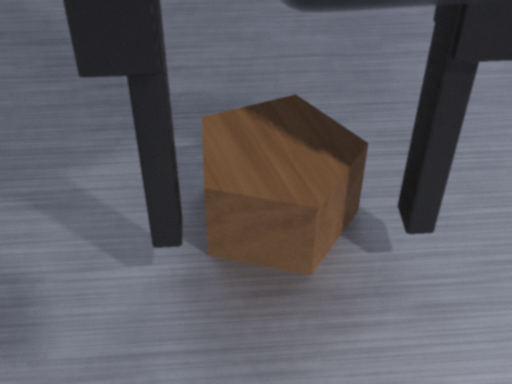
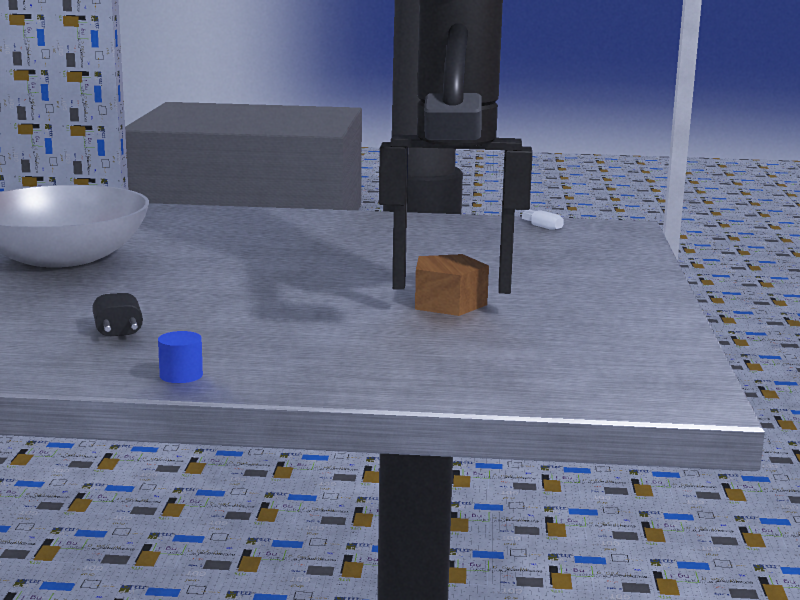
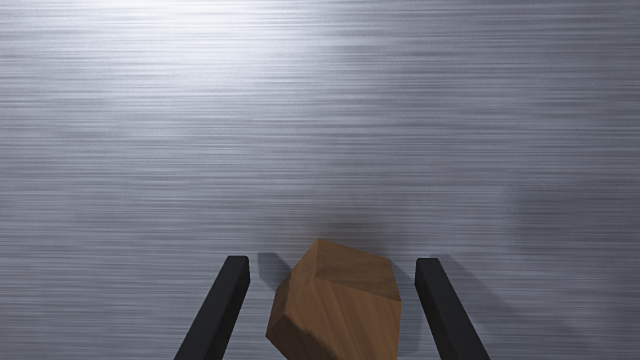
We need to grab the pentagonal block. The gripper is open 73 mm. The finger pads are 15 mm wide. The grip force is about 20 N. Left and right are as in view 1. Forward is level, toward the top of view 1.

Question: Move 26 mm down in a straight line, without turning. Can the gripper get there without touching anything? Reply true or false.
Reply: false
